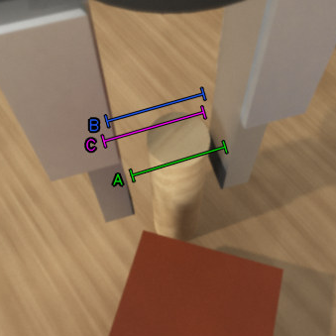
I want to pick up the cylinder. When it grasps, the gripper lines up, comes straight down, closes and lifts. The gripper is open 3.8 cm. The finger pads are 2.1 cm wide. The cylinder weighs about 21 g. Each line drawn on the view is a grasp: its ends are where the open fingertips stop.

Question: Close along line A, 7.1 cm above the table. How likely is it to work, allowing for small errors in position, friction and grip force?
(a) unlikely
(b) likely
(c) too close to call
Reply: b
